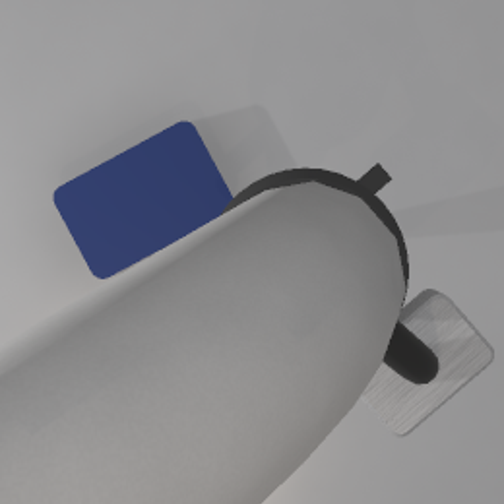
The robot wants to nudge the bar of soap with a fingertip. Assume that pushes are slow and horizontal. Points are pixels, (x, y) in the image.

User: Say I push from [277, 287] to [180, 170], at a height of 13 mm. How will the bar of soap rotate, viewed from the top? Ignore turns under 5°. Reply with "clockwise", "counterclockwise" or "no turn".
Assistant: counterclockwise
